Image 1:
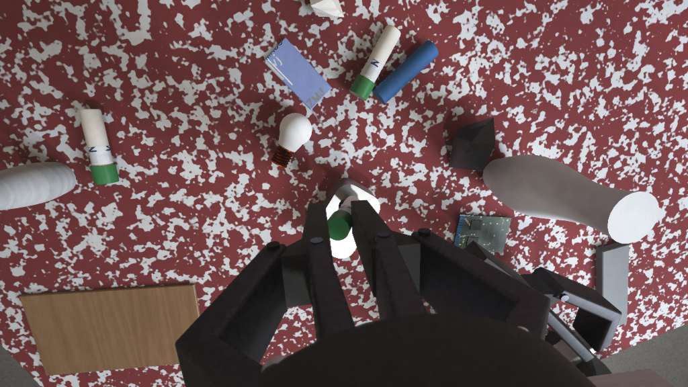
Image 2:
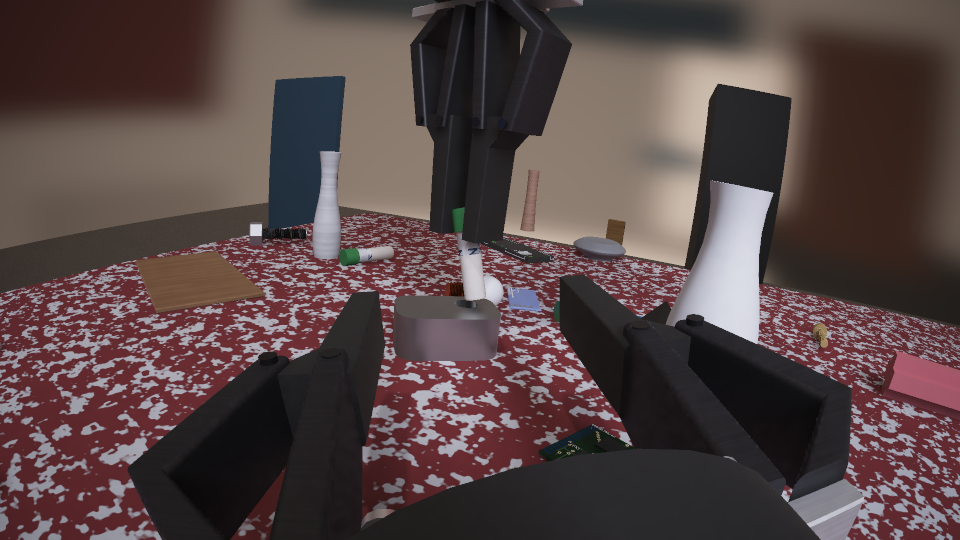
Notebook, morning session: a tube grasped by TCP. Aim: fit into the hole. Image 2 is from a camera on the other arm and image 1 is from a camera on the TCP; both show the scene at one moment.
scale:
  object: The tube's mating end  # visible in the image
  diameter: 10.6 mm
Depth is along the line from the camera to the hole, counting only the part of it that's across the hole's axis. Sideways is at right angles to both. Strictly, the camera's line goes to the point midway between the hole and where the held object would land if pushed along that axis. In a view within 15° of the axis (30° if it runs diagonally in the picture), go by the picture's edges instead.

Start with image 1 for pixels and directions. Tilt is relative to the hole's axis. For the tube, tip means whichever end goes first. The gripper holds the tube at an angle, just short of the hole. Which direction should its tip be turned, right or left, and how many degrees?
Left, 17 degrees
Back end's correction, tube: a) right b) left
a
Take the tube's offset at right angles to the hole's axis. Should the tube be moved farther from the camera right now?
Yes
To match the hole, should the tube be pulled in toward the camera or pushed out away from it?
Pushed out
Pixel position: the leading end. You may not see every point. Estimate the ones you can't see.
[353, 203]
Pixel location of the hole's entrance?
[347, 206]
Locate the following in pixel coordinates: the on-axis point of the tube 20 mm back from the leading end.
[346, 213]
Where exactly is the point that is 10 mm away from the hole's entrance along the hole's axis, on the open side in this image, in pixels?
[349, 211]
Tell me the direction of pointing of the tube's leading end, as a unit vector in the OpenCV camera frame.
[0.21, -0.26, 0.94]
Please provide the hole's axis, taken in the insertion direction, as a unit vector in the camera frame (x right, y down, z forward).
[-0.10, -0.26, 0.96]
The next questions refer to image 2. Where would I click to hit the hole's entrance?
[465, 303]
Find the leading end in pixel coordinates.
[475, 298]
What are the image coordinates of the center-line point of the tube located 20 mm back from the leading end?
[470, 258]
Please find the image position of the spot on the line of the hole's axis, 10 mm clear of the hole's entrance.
[467, 284]
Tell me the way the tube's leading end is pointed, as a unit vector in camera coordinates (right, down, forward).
[0.13, 0.99, 0.04]
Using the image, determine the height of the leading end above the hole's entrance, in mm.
3.1
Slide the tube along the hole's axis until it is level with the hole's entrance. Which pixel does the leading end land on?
[475, 304]
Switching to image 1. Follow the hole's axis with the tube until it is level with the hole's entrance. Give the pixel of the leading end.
[352, 201]
